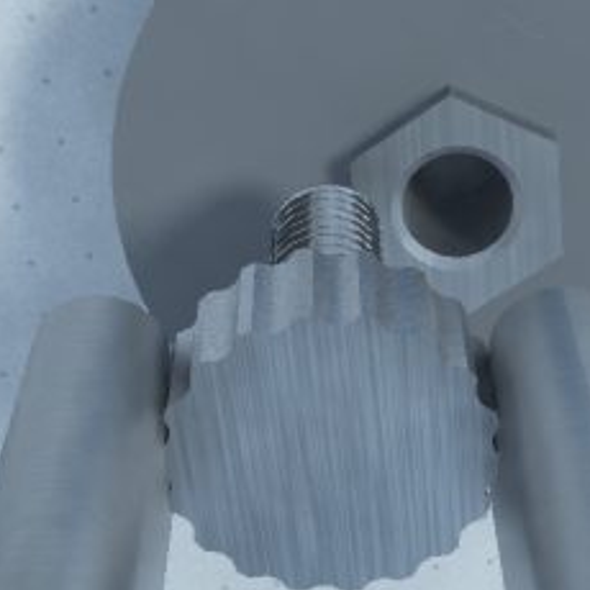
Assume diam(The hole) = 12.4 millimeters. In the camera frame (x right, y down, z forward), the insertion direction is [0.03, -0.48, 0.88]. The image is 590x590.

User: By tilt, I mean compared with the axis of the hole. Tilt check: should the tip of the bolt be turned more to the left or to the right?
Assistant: right
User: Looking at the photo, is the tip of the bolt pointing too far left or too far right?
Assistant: It's pointing too far left.
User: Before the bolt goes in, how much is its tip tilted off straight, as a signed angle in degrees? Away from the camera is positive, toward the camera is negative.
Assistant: -6°
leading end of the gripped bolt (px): (326,231)
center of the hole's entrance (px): (457,209)
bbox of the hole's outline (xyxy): [401, 156, 513, 261]
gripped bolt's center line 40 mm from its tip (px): (330,460)
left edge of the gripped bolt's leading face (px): (272,233)
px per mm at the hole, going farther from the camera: 8.5
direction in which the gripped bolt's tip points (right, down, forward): [-0.01, -0.56, 0.83]
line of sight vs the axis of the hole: 22°
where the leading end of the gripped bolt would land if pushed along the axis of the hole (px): (329,201)
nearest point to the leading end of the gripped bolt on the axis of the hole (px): (460,240)
